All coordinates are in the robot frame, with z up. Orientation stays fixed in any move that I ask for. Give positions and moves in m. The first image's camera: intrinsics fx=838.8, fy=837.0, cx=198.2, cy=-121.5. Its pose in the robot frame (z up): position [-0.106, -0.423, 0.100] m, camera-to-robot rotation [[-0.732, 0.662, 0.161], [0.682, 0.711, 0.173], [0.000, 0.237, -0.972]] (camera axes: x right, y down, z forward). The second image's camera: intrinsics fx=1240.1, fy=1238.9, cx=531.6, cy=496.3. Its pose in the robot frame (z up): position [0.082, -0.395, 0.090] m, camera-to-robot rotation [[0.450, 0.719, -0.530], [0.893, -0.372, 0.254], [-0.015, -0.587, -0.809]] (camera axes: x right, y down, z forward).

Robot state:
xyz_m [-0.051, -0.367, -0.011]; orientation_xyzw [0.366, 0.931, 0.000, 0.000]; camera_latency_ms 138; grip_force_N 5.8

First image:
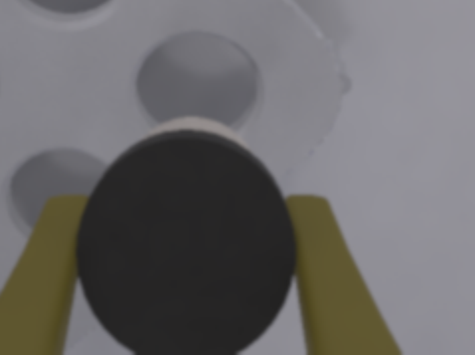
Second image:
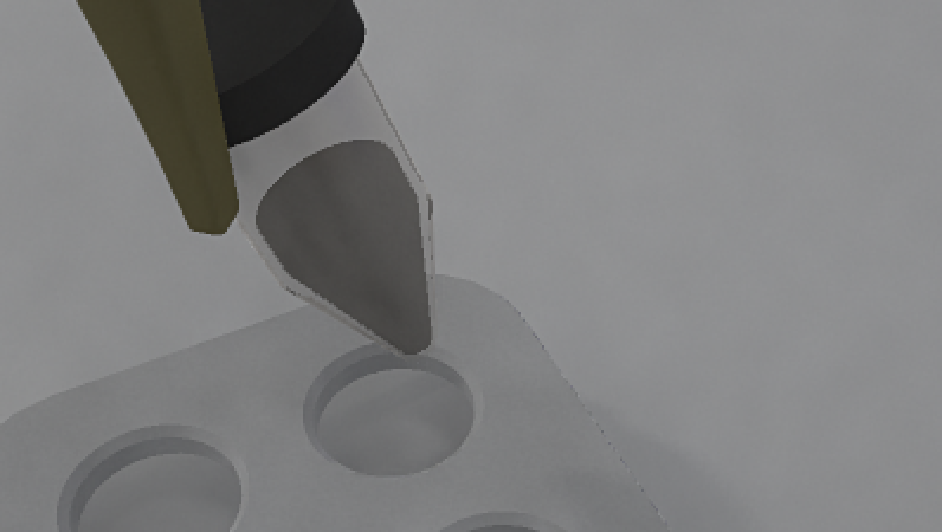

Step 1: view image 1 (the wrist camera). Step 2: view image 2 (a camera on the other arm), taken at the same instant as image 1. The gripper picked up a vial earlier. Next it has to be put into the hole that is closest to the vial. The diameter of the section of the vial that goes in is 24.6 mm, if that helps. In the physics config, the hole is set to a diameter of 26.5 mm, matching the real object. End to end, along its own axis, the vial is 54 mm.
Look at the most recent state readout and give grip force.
5.8 N
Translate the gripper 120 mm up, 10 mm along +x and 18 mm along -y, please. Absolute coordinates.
[-0.041, -0.385, 0.109]
